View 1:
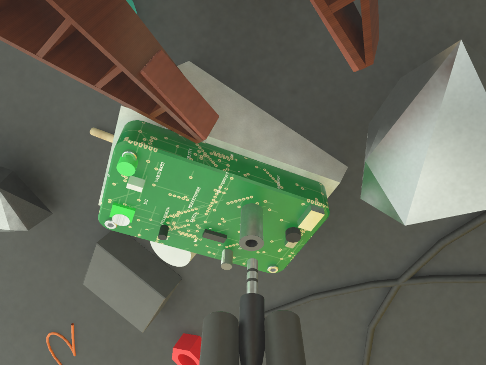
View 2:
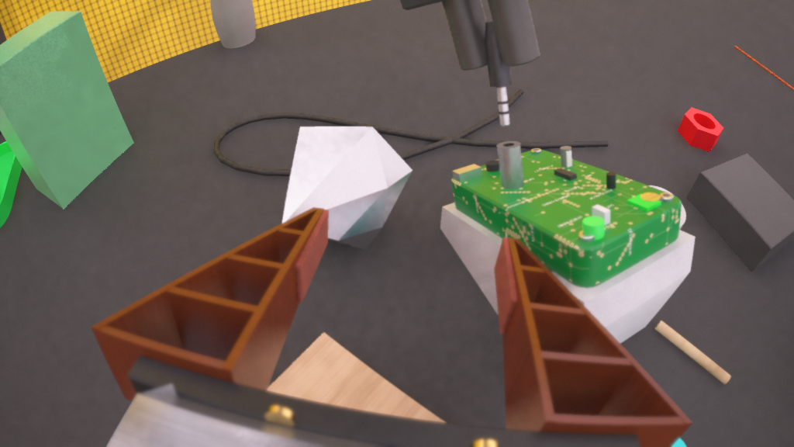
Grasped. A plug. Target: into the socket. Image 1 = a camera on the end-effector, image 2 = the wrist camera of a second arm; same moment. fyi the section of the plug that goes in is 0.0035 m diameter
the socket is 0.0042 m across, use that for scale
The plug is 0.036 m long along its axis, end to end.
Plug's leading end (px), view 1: x=252, y=260
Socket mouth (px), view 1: x=251, y=243
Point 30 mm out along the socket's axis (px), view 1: x=250, y=326
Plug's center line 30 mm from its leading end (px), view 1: x=251, y=353
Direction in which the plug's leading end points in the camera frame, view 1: [0.03, -0.71, 0.71]
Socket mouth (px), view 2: x=508, y=144
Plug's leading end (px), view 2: x=505, y=125
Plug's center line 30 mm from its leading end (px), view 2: x=495, y=38
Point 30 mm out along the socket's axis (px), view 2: x=497, y=59
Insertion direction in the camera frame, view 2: [0.18, 0.89, 0.41]
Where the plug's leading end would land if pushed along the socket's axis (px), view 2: x=507, y=144
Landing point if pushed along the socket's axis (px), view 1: x=252, y=243
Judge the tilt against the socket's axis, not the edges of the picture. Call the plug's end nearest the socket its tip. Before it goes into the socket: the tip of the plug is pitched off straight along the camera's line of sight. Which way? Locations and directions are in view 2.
Toward the lens
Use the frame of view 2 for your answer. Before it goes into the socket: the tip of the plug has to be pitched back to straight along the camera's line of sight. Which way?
Away from the lens
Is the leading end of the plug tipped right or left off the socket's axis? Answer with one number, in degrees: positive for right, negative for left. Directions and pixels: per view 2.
-1
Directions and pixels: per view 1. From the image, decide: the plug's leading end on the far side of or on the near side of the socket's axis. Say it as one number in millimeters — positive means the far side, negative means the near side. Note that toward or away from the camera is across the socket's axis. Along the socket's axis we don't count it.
0.0
